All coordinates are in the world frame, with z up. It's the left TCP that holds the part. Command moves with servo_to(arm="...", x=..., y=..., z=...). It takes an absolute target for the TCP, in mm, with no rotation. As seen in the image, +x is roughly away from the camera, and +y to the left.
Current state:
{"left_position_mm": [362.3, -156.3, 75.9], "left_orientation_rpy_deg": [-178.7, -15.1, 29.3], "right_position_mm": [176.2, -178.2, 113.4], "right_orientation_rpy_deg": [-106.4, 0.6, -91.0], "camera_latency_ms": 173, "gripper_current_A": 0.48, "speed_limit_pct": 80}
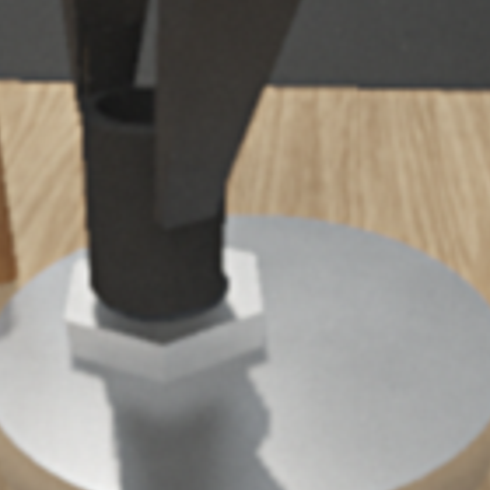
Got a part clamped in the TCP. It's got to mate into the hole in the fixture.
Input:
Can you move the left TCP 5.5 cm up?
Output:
servo_to(arm="left", x=362.3, y=-156.3, z=130.9)
